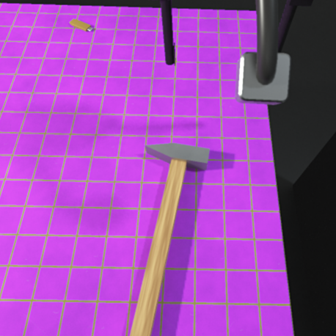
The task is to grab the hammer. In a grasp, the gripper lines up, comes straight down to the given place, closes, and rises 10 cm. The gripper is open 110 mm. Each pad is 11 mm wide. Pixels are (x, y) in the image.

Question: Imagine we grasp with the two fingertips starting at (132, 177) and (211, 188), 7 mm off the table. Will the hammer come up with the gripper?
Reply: Yes.
